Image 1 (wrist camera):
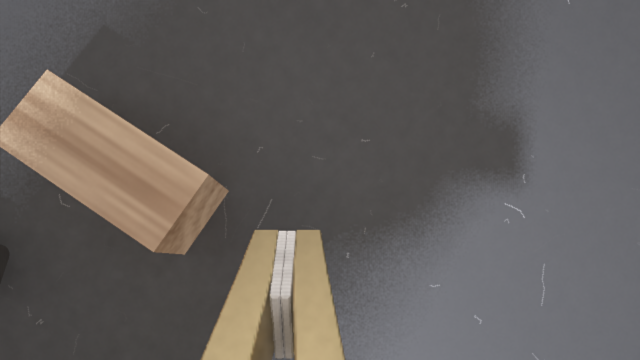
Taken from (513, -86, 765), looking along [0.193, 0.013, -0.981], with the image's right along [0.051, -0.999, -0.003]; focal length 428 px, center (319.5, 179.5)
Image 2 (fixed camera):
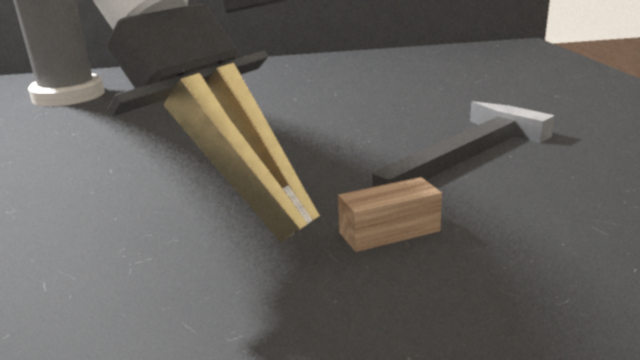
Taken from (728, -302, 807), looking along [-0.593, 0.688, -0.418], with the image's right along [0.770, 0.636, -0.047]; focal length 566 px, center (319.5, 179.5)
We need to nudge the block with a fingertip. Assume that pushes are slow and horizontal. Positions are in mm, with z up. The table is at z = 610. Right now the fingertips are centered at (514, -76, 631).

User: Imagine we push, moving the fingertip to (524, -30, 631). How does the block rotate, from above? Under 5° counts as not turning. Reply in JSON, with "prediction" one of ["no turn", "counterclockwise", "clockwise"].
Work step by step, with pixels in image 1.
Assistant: The push goes from (288, 260) to (144, 221).
In image 1, it goes mostly left.
The center of mass is at (120, 167). Projected to the push's height, it's at (111, 163).
The push's line passes below the center of mass.
Pushing left, below the center of mass, turns it clockwise.
Answer: {"prediction": "clockwise"}

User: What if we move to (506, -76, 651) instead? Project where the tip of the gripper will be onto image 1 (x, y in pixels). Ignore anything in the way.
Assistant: (281, 290)

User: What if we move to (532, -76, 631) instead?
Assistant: (292, 203)

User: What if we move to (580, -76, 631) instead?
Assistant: (301, 63)
